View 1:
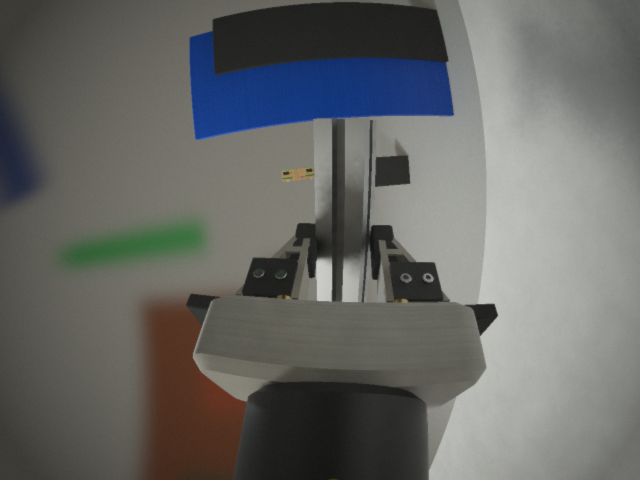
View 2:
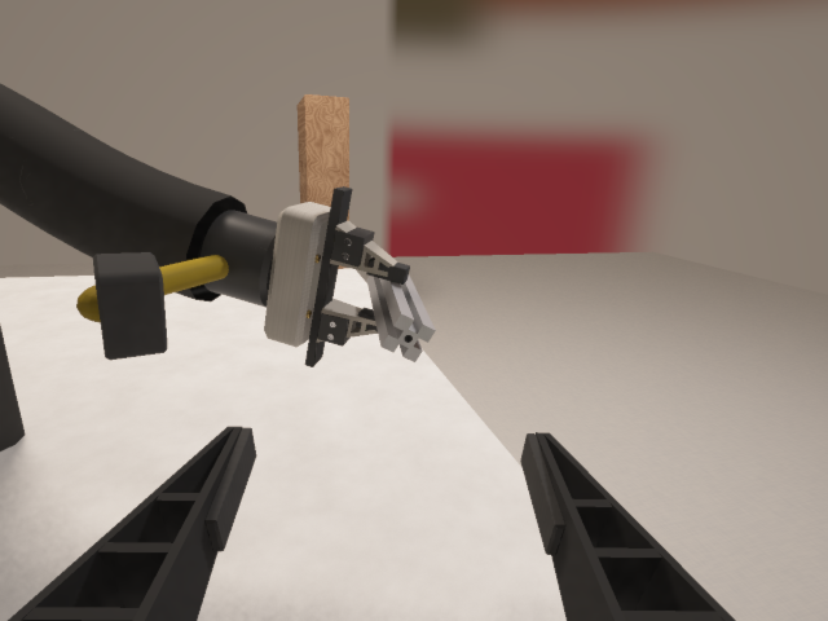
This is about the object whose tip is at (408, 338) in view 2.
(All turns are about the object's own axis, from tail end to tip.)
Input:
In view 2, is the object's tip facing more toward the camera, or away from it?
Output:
toward

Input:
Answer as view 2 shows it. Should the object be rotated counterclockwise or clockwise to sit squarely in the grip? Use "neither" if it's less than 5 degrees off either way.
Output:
counterclockwise
